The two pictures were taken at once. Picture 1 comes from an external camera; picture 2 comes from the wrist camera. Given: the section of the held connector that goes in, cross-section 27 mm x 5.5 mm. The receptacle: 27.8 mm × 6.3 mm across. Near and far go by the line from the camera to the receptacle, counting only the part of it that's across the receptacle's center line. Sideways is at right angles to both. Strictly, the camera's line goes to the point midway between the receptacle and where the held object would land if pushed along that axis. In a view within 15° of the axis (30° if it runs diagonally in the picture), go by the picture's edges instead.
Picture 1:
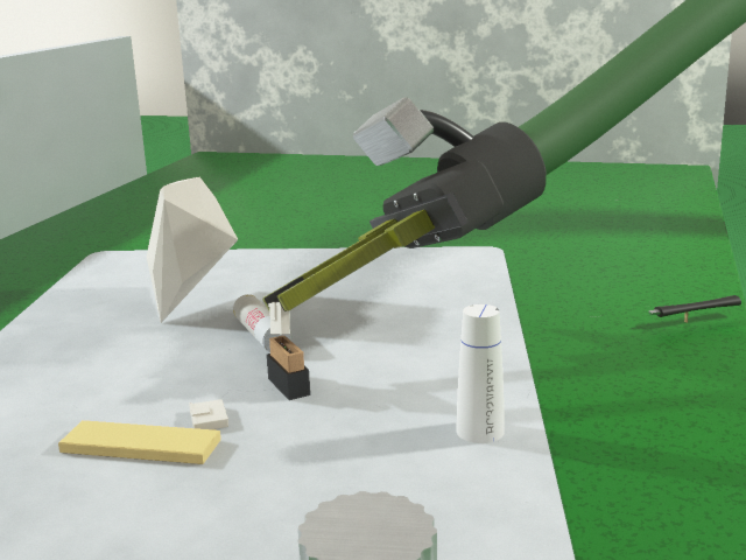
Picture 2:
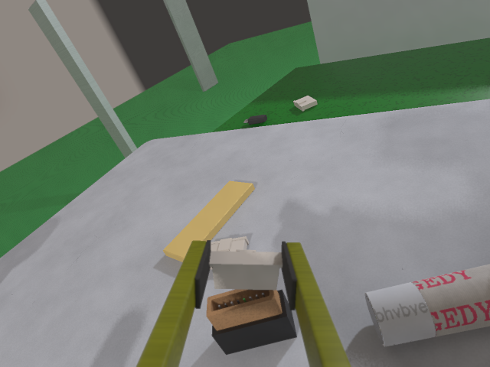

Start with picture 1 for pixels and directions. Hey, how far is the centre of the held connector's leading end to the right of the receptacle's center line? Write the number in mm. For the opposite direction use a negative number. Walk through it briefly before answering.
Lower end at x=280, y=334, receptacle at x=286, y=345
Gap along the axis ≈ 5.9 mm
Pushed straight in, it lands at x=280, y=342
Its miss has a component of 5.1 px left
Scale that way ≈ 1.61 px/mm
Offset = 5.1 / 1.61 = 3.2 mm
=> -3.2
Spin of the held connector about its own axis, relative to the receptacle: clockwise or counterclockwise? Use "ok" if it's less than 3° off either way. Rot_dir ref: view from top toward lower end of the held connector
Clockwise
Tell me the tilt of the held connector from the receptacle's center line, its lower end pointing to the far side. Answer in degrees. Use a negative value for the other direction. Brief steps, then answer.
Lower end at x=280, y=334
10 mm back along its center line: x=279, y=318
If it were straight, that would be at x=279, y=319
The difference has a component of 2.2 px to the far side
At about 0.59 px/mm, that's 2.2 / 0.59 = 3.7 mm
Its top leans asin(3.7 / 10) = 22° that way, so its lower end points to the near side
=> -22
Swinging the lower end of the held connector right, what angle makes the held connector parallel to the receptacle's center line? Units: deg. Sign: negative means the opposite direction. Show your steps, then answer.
Lower end at x=280, y=334
10 mm back along its center line: x=279, y=318
If it were straight, that would be at x=279, y=319
The difference has a component of 0.6 px right
At about 1.61 px/mm, that's 0.6 / 1.61 = 0.4 mm
Its top leans asin(0.4 / 10) = 2° that way, so its lower end points left
=> 2
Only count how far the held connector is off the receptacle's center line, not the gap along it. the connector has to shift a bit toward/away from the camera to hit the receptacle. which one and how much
toward, 4.3 mm
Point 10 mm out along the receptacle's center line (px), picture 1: x=285, y=330
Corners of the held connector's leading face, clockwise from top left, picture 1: x=270, y=334, x=278, y=334, x=290, y=334, x=281, y=334
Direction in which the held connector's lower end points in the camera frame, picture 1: [0.04, 1.00, -0.04]
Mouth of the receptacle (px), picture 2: x=239, y=297
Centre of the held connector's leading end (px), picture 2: x=245, y=284
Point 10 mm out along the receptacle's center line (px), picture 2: x=231, y=284
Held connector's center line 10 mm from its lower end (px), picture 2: x=245, y=271
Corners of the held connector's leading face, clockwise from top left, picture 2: x=215, y=277, x=275, y=278, x=276, y=290, x=214, y=289
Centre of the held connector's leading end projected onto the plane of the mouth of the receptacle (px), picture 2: x=250, y=292
